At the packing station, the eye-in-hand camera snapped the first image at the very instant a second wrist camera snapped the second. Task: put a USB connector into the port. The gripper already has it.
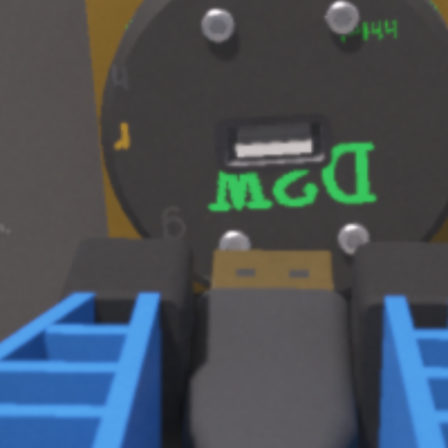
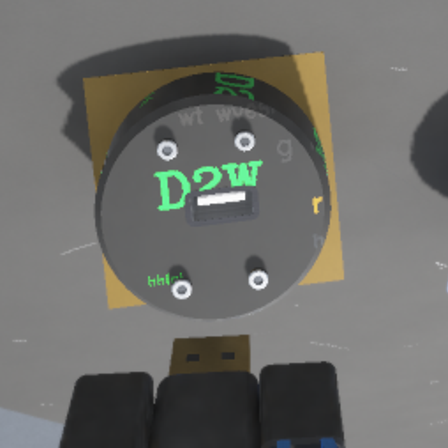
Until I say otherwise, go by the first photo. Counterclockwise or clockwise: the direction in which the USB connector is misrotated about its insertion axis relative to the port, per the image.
clockwise

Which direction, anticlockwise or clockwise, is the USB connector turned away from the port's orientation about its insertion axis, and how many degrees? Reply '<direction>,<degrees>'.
clockwise,4.5

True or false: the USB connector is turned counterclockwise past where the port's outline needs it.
False

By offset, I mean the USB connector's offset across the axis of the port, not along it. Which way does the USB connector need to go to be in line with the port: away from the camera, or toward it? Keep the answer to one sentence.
It needs to go toward the camera.

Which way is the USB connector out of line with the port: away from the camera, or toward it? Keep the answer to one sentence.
It is out of line away from the camera.

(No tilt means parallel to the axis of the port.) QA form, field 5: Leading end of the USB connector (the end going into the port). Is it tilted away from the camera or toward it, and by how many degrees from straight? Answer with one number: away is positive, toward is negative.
-5.3°
